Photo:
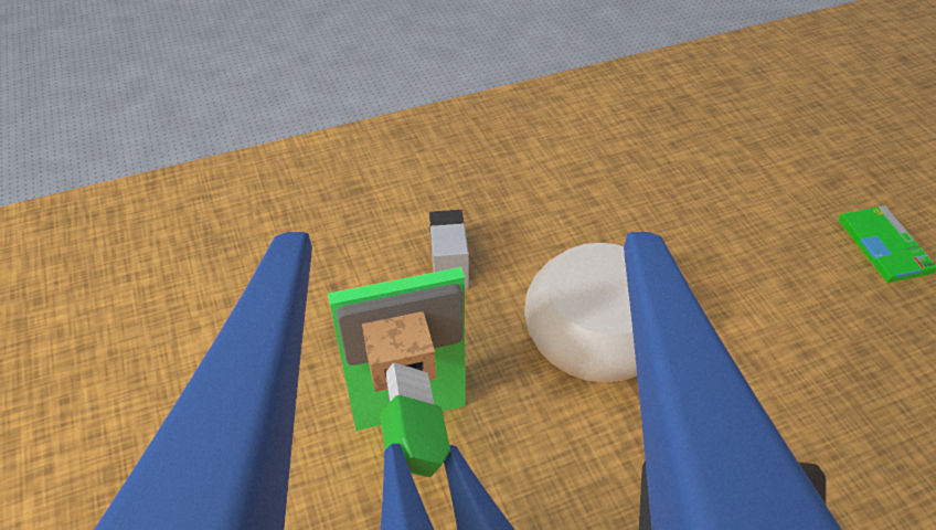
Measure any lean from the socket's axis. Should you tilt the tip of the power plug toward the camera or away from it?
toward
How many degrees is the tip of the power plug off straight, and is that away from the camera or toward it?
8°, away from the camera
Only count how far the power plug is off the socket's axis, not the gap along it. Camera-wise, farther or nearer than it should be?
Nearer
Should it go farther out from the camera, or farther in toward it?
Farther out from the camera, 12.3 mm.
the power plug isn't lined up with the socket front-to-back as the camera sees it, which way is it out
forward, toward the camera
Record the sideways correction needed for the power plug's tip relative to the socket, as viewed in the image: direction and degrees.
Left, 3°
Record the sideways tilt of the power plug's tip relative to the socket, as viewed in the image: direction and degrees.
Right, 3°
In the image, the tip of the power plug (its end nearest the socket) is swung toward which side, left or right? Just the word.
right
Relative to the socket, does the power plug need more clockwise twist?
No.
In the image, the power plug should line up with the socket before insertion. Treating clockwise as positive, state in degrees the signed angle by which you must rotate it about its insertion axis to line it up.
-36°
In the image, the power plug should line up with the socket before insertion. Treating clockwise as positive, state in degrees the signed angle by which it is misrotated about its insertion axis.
+36°
